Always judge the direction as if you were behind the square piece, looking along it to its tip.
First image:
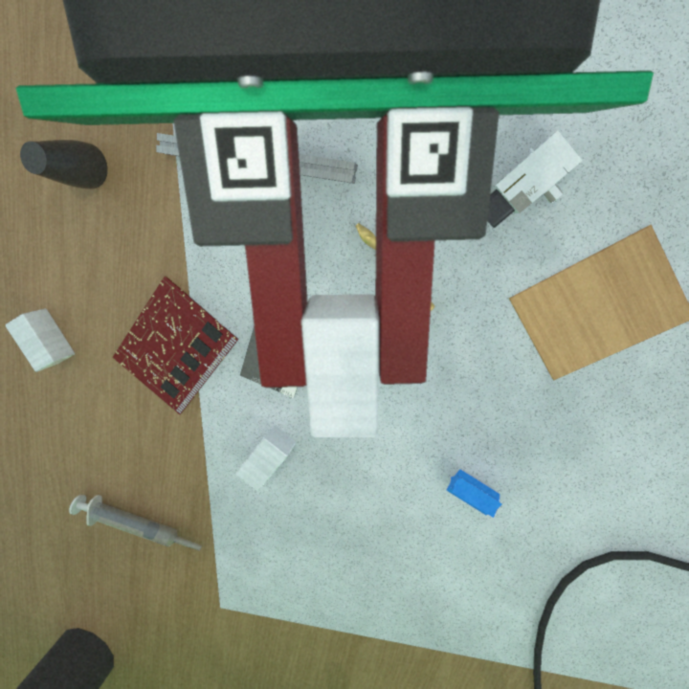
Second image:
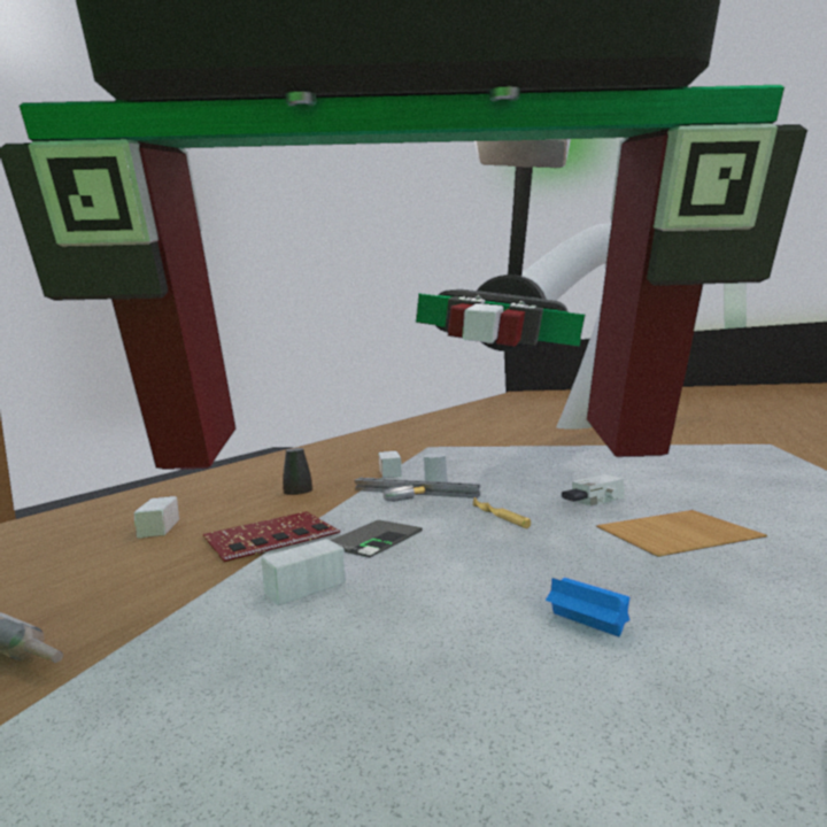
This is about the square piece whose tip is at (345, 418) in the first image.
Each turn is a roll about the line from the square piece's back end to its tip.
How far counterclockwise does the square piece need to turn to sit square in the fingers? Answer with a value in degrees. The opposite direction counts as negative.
3.0
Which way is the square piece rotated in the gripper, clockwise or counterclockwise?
Clockwise
